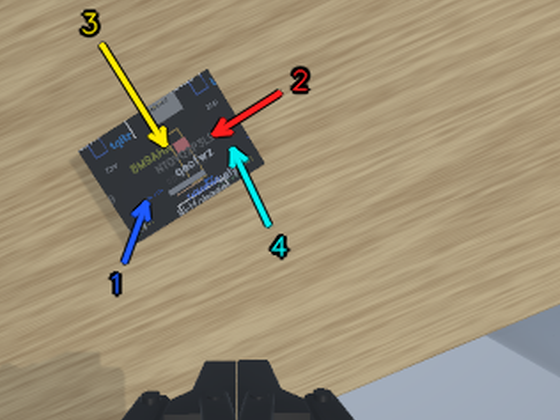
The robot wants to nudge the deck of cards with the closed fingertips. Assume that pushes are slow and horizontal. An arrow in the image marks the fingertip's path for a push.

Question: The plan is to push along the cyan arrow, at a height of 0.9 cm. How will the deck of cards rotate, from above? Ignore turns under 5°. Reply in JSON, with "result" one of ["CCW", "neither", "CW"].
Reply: {"result": "CCW"}
